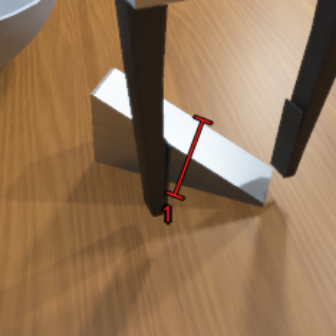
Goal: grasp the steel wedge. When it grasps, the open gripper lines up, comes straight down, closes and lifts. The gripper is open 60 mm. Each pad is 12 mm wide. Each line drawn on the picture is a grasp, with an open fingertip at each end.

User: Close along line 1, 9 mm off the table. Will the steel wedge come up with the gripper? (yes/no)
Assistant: yes
